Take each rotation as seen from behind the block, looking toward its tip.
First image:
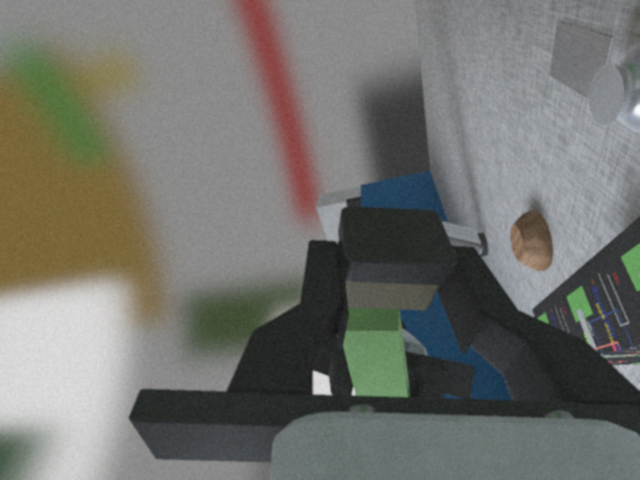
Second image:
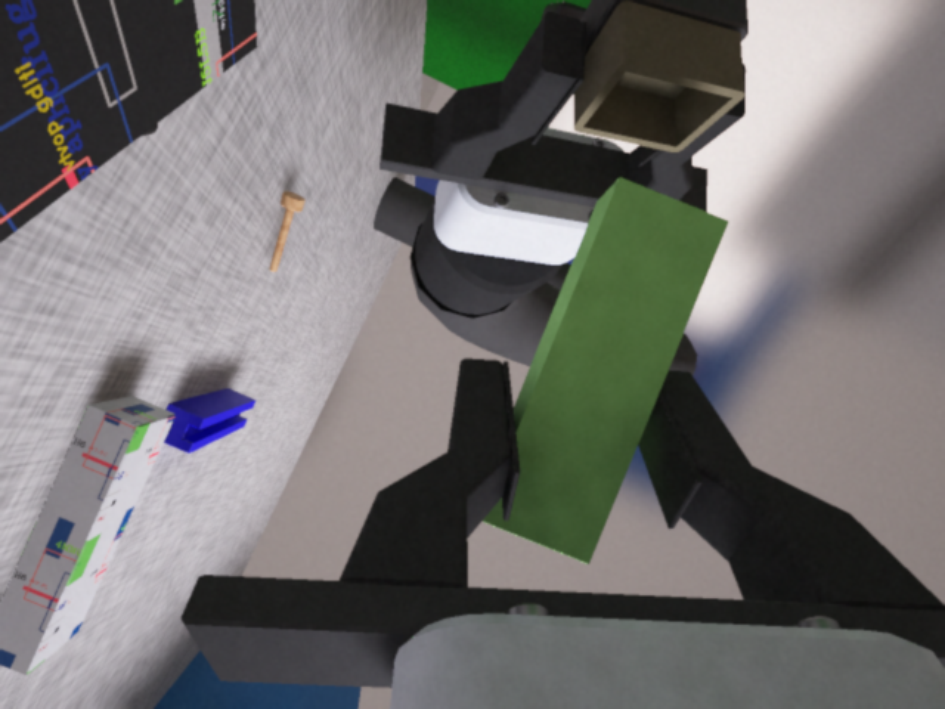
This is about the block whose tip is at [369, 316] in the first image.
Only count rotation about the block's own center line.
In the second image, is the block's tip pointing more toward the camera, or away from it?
away
